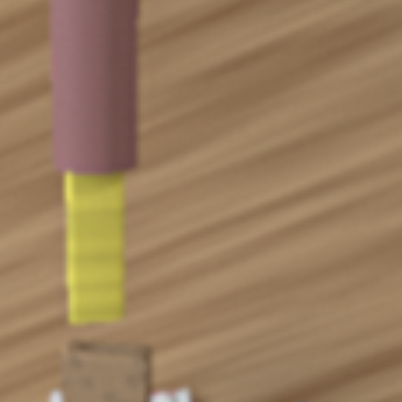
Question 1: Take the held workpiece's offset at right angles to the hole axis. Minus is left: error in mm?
-1 mm

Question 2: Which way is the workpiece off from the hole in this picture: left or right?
left
